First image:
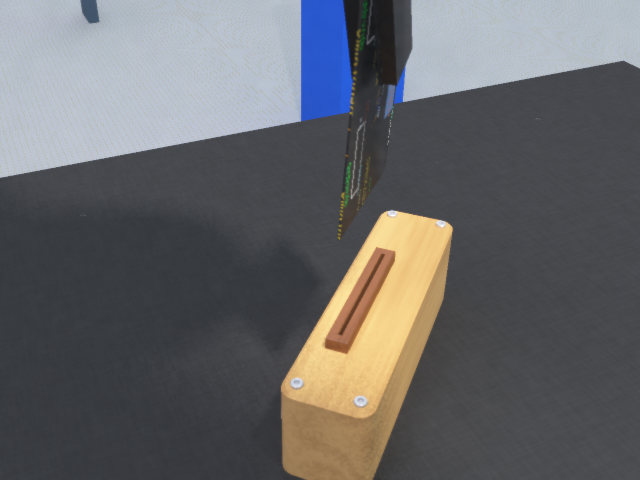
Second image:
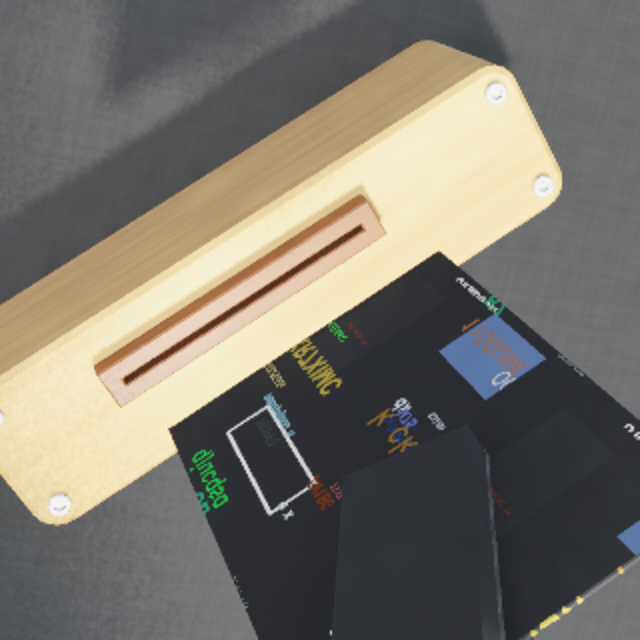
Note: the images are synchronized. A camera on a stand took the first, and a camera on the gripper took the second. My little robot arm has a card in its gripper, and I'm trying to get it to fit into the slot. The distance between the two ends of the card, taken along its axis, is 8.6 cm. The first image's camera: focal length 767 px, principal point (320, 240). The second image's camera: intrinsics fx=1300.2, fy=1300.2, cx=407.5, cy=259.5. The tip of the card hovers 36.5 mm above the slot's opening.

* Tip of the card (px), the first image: (363, 202)
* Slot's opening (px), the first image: (363, 290)
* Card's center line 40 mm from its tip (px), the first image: (374, 102)
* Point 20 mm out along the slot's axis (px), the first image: (365, 248)
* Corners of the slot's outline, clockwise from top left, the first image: (381, 253), (384, 254), (342, 333), (338, 332)
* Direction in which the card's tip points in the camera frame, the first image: [-0.06, 0.81, 0.58]
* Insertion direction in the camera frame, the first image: [-0.01, 0.83, 0.56]
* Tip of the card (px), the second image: (306, 339)
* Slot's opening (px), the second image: (245, 303)
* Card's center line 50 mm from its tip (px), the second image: (412, 480)
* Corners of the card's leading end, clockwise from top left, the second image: (174, 423), (432, 254), (434, 258), (177, 427)
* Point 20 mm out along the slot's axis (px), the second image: (269, 338)
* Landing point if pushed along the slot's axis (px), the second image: (258, 275)
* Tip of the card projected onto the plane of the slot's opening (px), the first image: (358, 281)
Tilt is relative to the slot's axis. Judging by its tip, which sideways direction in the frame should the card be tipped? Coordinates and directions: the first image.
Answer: Right
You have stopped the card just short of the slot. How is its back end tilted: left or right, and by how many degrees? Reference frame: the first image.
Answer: Right, 3°
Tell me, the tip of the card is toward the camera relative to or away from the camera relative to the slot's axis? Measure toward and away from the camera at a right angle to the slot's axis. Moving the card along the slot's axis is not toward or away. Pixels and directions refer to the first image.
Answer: Away
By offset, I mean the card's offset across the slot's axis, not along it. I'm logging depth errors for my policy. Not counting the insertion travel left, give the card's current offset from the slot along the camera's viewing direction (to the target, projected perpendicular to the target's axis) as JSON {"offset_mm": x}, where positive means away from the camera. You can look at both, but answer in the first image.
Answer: {"offset_mm": 5.7}
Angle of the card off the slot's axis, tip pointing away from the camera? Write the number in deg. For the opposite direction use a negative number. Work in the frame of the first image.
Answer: 1
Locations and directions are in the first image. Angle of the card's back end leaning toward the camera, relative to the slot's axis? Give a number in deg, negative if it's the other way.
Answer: 1
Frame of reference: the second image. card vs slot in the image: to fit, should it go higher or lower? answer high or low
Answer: low
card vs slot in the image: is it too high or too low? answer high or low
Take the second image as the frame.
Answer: high
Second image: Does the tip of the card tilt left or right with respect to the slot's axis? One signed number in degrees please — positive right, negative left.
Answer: -2
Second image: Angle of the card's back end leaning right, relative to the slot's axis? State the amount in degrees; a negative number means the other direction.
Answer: 2
